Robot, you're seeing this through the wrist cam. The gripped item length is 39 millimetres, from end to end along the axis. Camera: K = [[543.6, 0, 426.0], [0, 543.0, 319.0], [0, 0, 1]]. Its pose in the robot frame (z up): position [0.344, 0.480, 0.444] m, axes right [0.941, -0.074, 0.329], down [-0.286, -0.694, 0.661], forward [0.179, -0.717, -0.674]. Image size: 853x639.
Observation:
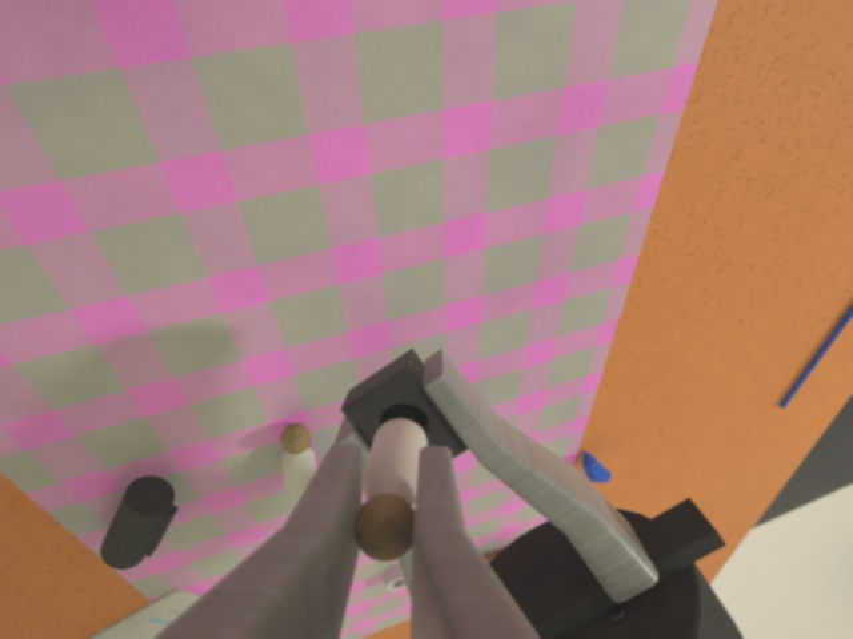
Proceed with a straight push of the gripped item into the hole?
Yes. It's lined up and straight, so push it straight in.
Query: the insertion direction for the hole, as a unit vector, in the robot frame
[0.26, -0.54, -0.80]
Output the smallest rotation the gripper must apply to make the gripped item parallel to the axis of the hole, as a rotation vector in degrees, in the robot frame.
[0, 0, 0]
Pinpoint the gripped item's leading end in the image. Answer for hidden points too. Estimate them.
(400, 442)
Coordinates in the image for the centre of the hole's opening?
(403, 428)
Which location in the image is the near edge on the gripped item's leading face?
(404, 420)
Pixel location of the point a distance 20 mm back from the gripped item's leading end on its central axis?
(392, 487)
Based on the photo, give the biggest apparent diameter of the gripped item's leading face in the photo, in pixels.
49 px
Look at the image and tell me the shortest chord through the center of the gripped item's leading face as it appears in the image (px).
45 px
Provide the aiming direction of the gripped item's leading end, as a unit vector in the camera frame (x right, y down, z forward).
[0.03, -0.23, 0.97]
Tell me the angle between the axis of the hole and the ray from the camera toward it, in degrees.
25°
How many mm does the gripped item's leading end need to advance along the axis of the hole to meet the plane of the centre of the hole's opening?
7.4 mm
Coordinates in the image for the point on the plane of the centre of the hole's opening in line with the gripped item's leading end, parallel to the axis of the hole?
(402, 429)
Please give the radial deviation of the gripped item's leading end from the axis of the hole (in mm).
0.4 mm
